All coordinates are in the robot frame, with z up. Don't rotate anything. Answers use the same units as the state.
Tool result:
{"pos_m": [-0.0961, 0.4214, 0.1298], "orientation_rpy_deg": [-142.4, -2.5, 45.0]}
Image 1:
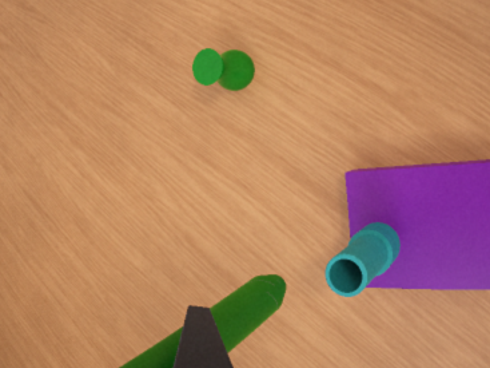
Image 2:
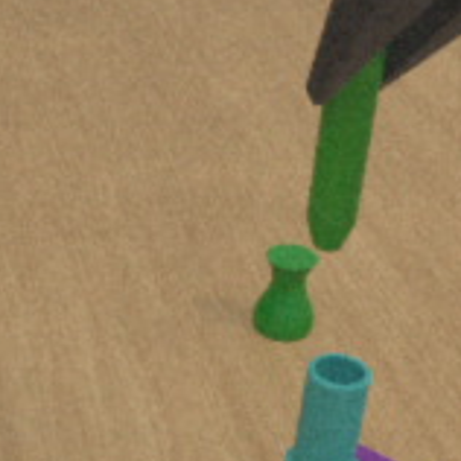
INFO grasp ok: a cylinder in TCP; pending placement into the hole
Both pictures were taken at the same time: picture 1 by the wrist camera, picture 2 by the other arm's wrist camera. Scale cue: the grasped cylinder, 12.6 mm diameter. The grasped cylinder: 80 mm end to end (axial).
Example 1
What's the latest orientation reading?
[-142.4, -2.5, 45.0]
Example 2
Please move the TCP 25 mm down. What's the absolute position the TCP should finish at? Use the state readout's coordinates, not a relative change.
[-0.0961, 0.4214, 0.1048]
